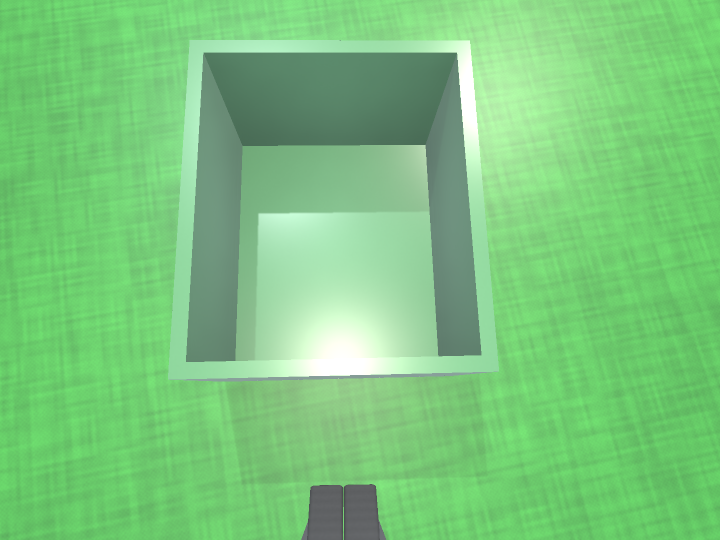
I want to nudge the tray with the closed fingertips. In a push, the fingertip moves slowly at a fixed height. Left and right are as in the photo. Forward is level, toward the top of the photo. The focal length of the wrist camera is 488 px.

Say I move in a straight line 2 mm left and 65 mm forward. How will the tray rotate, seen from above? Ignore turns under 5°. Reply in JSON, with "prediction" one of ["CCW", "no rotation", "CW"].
{"prediction": "no rotation"}
